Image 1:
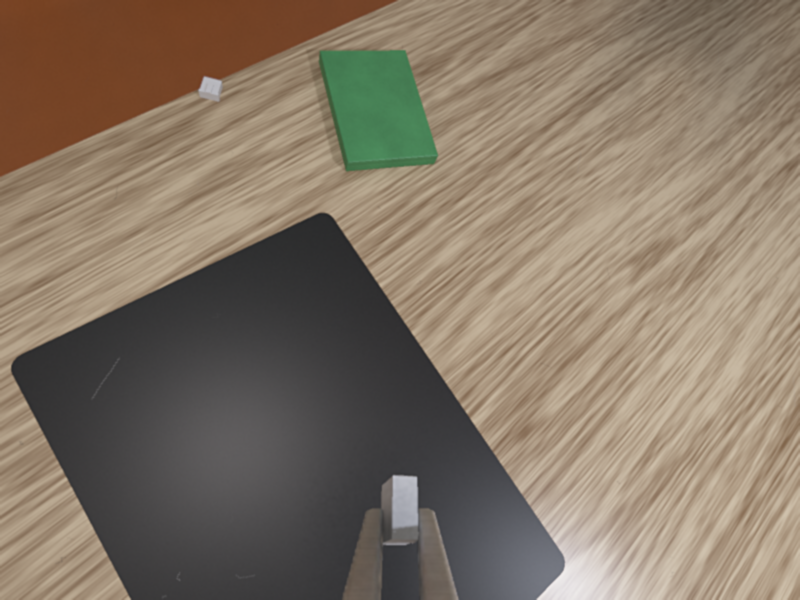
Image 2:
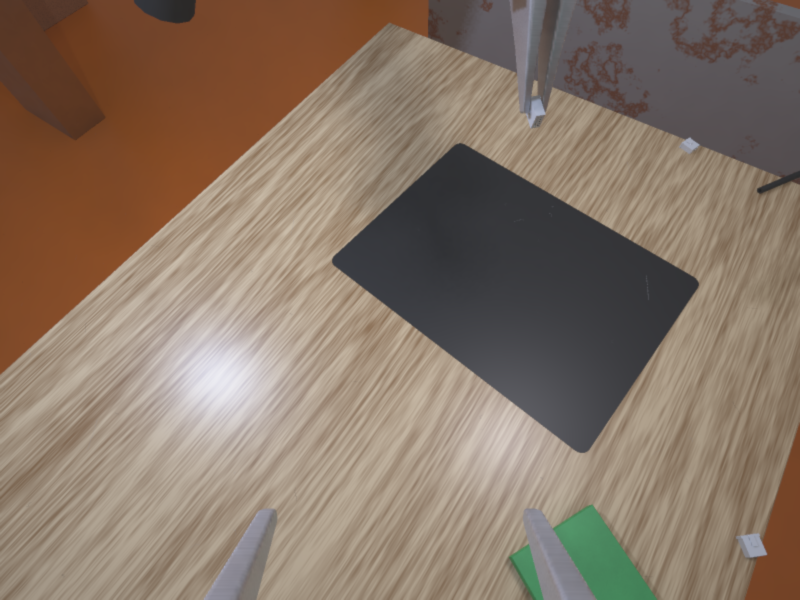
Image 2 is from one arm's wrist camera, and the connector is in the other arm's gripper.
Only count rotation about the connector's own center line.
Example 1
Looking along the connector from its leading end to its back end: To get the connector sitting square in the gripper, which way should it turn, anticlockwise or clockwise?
Clockwise
